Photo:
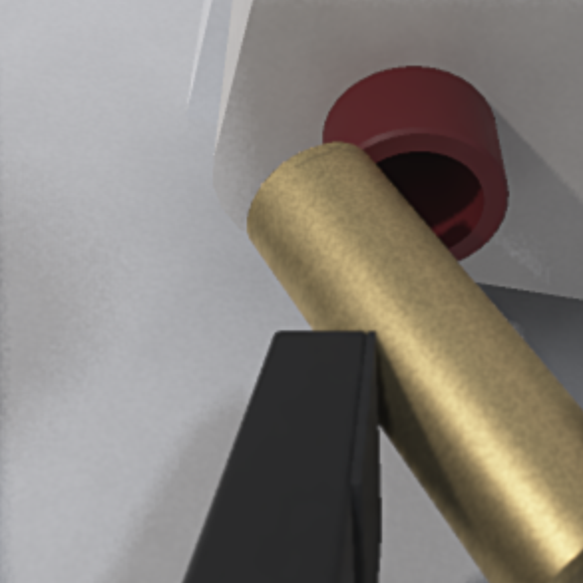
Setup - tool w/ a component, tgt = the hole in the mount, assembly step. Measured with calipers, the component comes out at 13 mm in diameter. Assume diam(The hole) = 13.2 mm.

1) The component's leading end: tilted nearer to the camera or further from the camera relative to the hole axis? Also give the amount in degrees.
nearer, 8°

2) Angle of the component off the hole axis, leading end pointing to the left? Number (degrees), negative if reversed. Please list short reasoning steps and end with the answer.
Leading end at [307, 195]
30 mm back along its center line: [499, 444]
If it were straight, that would be at [303, 469]
The difference has a component of 198.1 px to the right
At about 13.72 px/mm, that's 198.1 / 13.72 = 14.4 mm
Its back end leans asin(14.4 / 30) = 29° that way, so its leading end points to the left
Final answer: 29

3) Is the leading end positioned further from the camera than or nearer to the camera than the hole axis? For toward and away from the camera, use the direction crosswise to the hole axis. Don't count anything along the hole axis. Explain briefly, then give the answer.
Leading end at [307, 195], hole at [416, 205]
Gap along the axis ≈ 4.3 mm
Pushed straight in, it lands at [308, 166]
Its miss has a component of 44.5 px nearer to the camera
Scale that way ≈ 8.19 px/mm
Offset = 44.5 / 8.19 = 5.4 mm
Final answer: nearer
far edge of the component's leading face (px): [307, 239]
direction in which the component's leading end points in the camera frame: [-0.55, -0.54, 0.64]
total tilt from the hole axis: 30°
